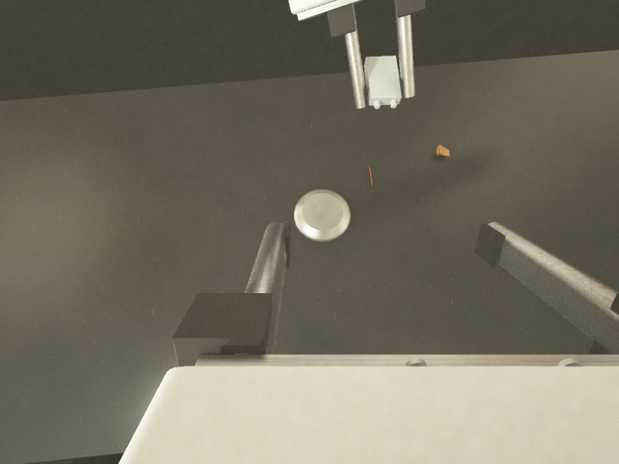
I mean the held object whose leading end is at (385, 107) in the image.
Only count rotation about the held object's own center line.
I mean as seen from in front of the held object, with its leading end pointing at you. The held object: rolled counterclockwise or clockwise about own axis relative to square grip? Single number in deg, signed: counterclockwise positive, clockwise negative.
-18
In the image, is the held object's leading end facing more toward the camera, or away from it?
Toward
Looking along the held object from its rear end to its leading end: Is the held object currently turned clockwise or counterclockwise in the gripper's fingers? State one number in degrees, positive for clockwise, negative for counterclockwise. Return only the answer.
-18
